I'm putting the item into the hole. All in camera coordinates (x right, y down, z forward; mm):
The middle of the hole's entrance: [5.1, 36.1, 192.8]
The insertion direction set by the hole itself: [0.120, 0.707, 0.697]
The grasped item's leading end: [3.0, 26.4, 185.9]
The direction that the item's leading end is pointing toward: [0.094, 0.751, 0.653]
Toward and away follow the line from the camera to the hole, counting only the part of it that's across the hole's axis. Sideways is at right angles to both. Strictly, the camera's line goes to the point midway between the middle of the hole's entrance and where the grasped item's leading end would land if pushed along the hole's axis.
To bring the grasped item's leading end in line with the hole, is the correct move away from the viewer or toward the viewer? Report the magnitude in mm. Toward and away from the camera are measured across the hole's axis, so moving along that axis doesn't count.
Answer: Toward, 2.0 mm

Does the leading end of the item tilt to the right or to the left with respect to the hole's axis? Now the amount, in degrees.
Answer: Left, 1.9°

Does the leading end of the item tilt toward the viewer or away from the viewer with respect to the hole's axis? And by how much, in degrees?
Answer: Toward, 3.3°
